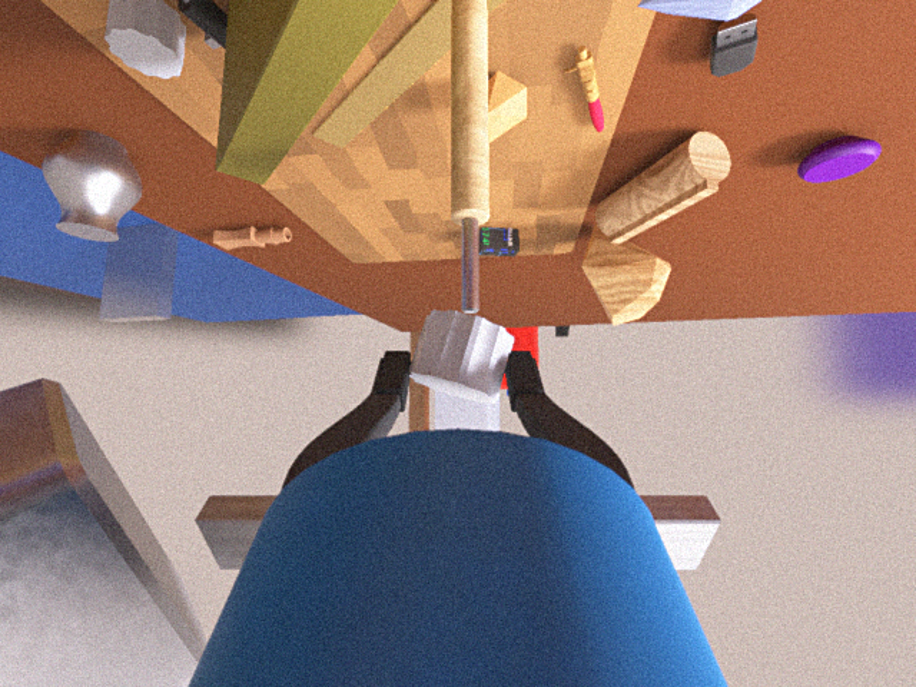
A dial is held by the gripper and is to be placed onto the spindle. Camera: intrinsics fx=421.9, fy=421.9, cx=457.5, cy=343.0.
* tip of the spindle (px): [470, 311]
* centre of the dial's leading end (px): [470, 328]
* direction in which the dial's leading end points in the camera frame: [0.29, -0.93, 0.25]
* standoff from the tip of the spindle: 6.2 mm
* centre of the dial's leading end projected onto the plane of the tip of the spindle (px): [469, 308]
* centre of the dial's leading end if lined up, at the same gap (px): [470, 331]

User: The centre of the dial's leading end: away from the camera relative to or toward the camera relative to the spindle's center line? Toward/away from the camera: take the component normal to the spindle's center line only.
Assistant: toward

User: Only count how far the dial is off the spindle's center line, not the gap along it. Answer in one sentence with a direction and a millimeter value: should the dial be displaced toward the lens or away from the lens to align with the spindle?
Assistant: It should be displaced 4.7 mm away from the lens.

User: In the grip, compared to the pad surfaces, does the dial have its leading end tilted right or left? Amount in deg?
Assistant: right, 17 degrees

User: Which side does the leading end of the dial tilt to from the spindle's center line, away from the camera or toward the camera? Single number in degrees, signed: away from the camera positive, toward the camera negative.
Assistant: 8

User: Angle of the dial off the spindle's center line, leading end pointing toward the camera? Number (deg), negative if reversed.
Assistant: -8

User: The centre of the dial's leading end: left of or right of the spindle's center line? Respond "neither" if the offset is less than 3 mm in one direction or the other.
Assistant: neither
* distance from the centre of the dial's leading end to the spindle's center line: 4.8 mm
